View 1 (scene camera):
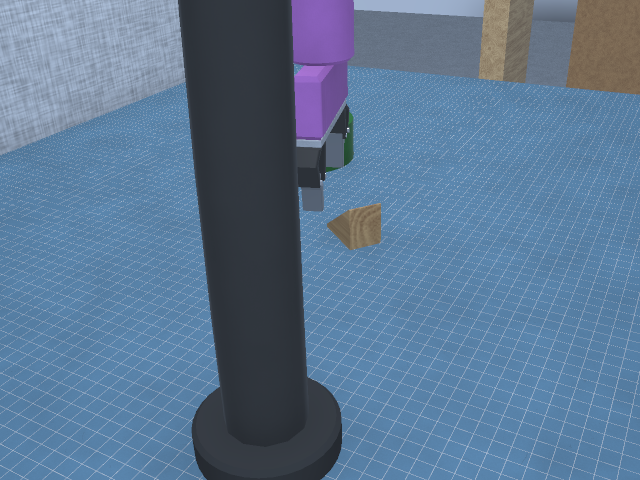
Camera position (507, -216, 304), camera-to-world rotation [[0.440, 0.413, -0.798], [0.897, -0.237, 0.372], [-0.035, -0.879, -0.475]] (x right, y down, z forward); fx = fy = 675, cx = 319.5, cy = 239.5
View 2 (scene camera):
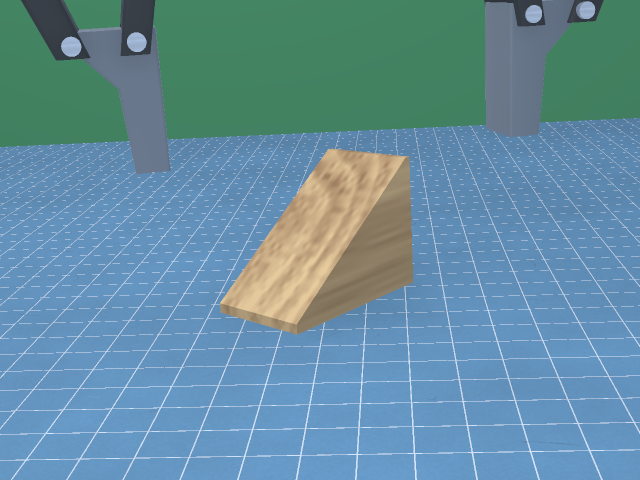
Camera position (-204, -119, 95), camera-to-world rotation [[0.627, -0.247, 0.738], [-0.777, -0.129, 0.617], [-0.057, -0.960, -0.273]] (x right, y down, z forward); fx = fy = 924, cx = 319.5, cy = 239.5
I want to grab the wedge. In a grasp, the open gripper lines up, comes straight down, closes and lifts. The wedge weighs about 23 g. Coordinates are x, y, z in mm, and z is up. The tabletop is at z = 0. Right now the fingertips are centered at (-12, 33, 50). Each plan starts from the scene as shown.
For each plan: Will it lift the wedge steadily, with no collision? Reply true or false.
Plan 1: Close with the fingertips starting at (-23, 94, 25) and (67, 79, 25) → false
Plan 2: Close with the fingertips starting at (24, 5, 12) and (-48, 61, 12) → false
